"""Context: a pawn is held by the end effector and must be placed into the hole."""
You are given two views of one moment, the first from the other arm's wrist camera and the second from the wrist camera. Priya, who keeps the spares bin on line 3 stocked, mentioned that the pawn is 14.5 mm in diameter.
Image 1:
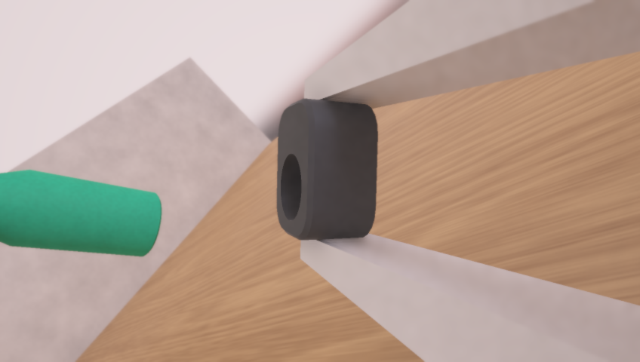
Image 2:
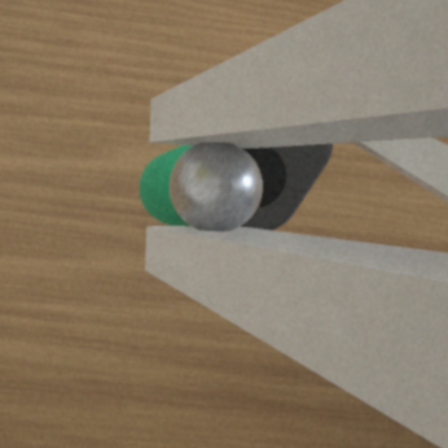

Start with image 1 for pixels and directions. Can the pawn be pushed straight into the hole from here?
Not yet. Swing the pawn's rear end 10° toward the bottom of the picture and 19° away from the viewer, pivoting on its leading end. Move the pawn 8.3 mm toward the top of the picture and 8.9 mm toward the viewer. Then guide it straight in.
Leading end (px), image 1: [149, 224]
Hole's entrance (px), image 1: [290, 187]
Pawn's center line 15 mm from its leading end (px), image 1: [74, 214]
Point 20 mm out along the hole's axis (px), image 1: [202, 186]
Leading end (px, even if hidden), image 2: [175, 188]
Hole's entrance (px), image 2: [253, 175]
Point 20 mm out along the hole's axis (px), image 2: [241, 173]
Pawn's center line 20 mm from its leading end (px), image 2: [192, 187]
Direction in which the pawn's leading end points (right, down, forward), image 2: [-0.14, 0.02, 0.99]
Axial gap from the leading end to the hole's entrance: 30.5 mm
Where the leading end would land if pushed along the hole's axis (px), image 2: [204, 188]
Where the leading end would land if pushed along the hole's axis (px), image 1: [279, 221]
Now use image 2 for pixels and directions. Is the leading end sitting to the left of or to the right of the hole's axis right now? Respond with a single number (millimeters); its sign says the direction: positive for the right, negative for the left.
-11.7
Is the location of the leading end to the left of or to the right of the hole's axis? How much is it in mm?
11.7 mm left
